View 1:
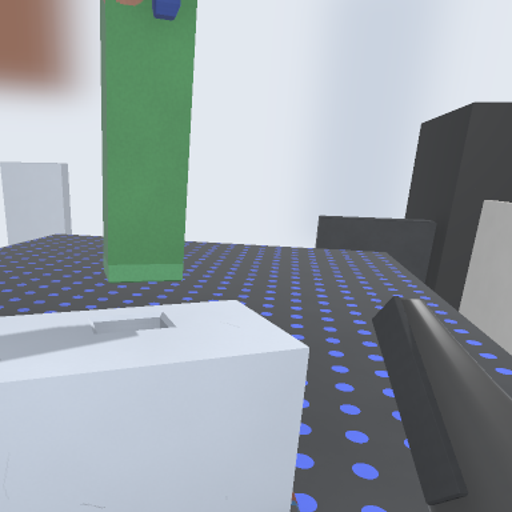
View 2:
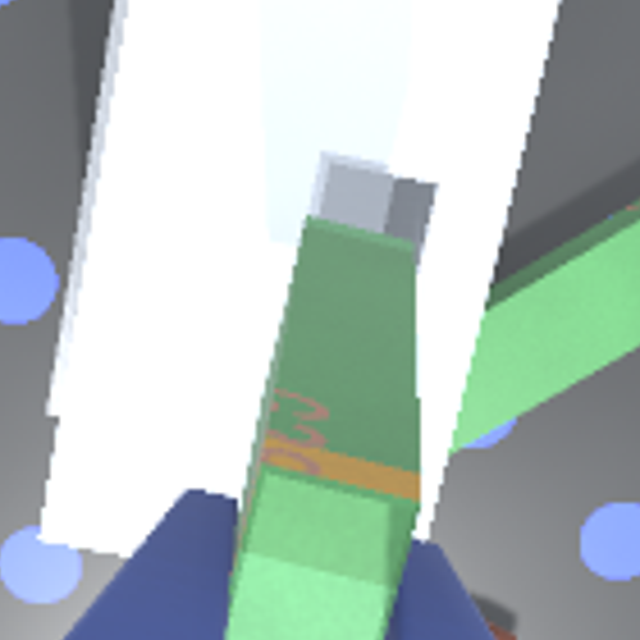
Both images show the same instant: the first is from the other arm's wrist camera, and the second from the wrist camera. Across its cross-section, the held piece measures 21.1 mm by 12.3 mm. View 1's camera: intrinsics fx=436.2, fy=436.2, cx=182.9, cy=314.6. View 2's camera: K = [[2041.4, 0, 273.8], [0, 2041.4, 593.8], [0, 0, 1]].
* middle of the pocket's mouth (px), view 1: x=131, y=322
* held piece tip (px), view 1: x=142, y=276
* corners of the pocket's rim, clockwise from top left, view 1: x=92, y=318, x=159, y=313, x=170, y=325, x=98, y=332
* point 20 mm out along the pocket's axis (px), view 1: x=129, y=257
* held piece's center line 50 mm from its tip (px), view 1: x=145, y=85
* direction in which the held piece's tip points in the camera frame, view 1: [-0.05, 0.93, 0.36]
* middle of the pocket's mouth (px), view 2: x=364, y=265
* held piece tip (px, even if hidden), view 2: x=337, y=316
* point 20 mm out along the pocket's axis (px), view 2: x=373, y=309
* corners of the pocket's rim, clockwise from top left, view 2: x=330, y=164, x=439, y=186, x=398, y=362, x=292, y=342
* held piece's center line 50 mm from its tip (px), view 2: x=322, y=463
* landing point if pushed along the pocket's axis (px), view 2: x=332, y=283
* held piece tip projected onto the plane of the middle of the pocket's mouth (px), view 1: x=142, y=324
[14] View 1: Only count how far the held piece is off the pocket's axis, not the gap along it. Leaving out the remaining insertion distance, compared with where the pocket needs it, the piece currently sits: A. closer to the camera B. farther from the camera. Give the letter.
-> A
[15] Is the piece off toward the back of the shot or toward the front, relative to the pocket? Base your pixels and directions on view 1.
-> Toward the front
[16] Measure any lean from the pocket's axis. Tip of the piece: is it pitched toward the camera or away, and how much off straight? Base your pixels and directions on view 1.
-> Away, 3.4°
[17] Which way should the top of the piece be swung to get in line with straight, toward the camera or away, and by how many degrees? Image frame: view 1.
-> Away from the camera, 3.4°
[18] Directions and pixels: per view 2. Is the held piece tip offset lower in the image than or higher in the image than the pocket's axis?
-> lower
